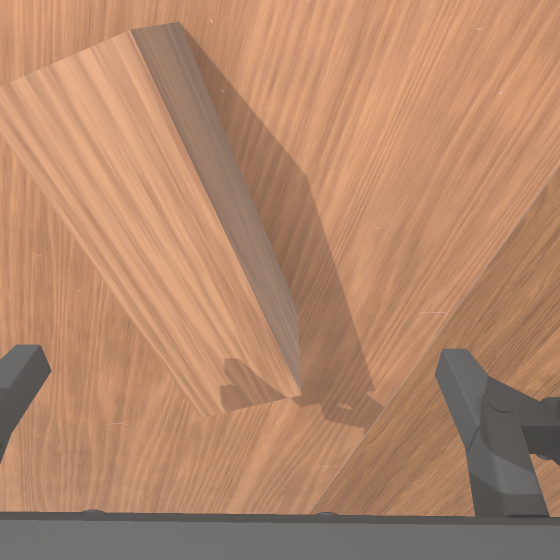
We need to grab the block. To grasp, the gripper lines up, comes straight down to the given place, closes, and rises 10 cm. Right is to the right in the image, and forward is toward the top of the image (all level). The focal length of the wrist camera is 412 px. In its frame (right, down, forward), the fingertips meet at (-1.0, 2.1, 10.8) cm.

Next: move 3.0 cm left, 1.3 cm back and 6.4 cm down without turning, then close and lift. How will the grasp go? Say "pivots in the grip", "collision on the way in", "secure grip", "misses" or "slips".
secure grip
